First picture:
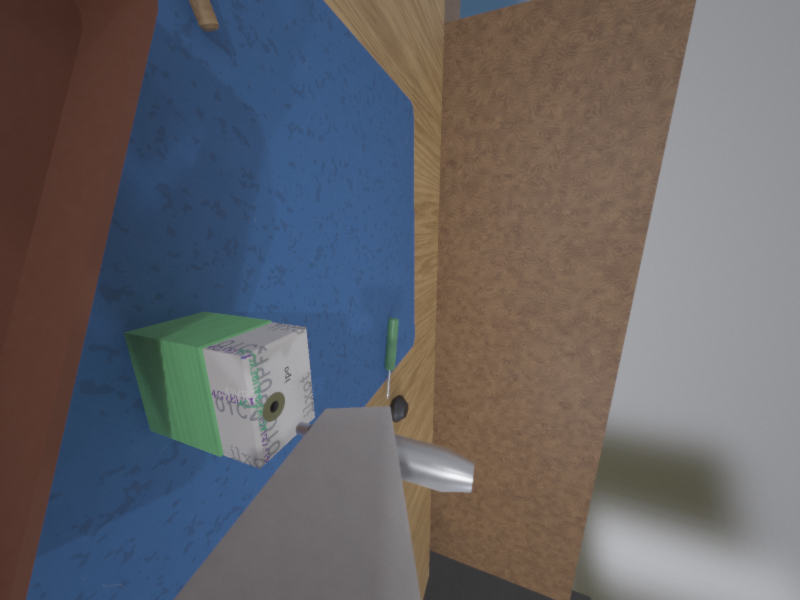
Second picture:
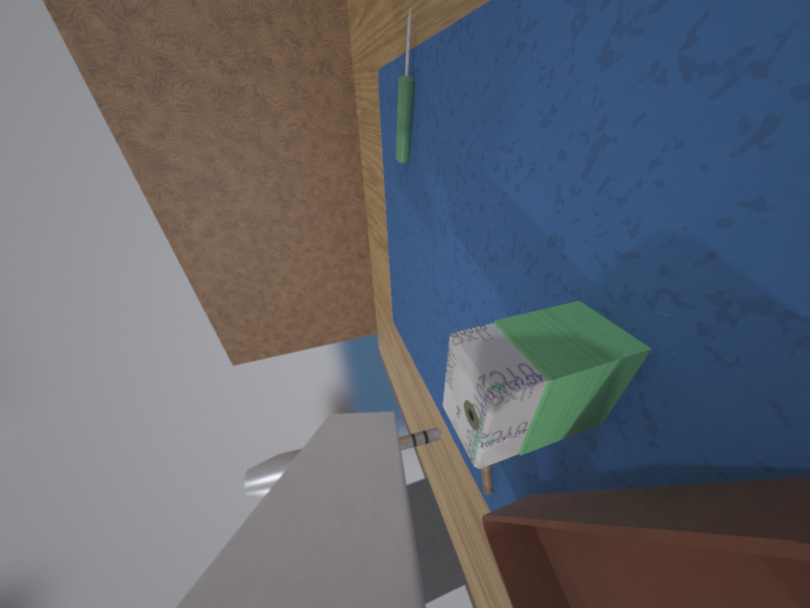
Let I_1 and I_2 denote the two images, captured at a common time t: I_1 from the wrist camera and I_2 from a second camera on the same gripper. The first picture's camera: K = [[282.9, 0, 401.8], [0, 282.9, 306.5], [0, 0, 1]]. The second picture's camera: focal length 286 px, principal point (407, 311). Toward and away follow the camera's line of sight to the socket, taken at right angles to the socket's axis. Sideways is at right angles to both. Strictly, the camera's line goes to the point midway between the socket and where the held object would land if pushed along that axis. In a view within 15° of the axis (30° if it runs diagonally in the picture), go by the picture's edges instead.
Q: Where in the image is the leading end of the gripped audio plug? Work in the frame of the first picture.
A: (298, 427)
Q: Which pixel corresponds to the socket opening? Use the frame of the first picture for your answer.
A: (274, 406)
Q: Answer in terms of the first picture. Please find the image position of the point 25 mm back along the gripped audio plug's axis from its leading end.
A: (376, 449)
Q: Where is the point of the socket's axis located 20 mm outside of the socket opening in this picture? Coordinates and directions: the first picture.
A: (327, 420)
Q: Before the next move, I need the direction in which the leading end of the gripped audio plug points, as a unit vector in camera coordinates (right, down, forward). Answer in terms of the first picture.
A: [-0.95, -0.12, 0.29]
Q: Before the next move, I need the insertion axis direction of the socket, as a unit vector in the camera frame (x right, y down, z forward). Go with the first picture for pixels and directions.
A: [-0.94, -0.09, 0.34]
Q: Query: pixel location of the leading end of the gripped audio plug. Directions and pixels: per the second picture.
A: (440, 433)
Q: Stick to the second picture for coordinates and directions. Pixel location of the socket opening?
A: (471, 415)
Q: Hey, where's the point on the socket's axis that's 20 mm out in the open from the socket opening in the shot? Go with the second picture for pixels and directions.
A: (410, 434)
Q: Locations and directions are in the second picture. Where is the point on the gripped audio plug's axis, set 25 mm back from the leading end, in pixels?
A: (353, 456)
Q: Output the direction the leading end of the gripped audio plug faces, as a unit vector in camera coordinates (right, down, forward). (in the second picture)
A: [0.96, -0.14, 0.25]
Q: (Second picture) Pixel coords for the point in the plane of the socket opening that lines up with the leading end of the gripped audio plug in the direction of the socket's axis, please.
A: (477, 420)
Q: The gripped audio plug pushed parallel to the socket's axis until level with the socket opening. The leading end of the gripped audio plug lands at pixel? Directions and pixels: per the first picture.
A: (266, 418)
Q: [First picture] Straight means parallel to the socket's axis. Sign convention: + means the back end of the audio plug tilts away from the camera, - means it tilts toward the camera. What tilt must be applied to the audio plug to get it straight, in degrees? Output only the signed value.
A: -3.5
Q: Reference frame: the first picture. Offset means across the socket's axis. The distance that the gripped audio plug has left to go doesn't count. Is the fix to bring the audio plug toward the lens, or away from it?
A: Away from the lens, 1.2 mm.
